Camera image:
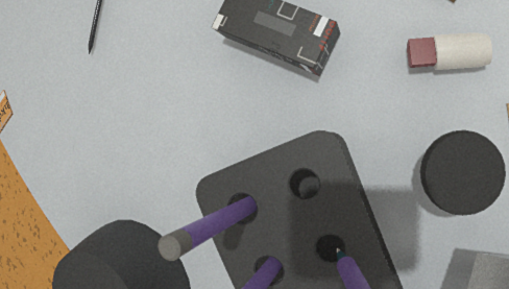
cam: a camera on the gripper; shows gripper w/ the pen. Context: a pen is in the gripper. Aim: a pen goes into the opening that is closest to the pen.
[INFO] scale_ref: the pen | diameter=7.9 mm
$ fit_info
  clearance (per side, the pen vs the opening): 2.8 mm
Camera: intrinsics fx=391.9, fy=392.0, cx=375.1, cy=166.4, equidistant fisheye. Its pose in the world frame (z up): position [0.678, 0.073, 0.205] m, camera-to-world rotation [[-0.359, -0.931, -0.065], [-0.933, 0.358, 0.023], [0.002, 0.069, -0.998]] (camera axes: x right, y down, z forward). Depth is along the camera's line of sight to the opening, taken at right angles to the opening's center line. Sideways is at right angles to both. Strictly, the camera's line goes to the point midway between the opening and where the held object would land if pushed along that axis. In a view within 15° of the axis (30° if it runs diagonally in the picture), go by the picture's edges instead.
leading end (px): (337, 249)
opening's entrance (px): (330, 249)
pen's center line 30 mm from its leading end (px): (355, 282)
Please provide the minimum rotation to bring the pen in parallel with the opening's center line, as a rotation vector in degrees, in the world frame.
[-13, 16, 0]
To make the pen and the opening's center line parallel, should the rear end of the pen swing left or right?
left
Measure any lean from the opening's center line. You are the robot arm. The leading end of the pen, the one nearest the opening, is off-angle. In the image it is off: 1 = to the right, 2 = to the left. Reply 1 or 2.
2
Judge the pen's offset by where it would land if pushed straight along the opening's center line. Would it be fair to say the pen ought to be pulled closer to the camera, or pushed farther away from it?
pushed
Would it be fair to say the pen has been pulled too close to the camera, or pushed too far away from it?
pulled
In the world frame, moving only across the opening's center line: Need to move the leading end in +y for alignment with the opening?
yes
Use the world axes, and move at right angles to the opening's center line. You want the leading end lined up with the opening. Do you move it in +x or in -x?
+x
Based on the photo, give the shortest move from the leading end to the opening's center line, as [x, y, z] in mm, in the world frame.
[1.0, 3.2, 0.0]
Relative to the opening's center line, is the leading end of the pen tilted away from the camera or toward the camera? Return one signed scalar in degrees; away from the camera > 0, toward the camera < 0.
-3
